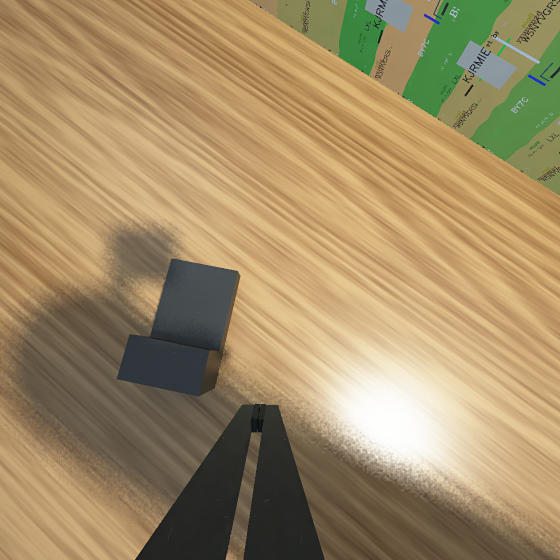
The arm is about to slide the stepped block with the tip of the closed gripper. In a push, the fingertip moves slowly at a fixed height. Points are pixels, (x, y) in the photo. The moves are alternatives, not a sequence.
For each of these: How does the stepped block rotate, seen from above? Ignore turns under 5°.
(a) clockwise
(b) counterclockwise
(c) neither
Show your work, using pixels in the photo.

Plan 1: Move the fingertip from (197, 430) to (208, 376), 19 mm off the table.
Center of mass: (185, 337)
Looking along the push, its line passes 23 mm right of the center of mass.
Pushing on the right turns it counterclockwise.
Answer: b

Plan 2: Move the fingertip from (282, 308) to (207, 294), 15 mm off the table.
Center of mass: (185, 337)
Looking along the push, its line passes 35 mm right of the center of mass.
Pushing on the right turns it counterclockwise.
Answer: b
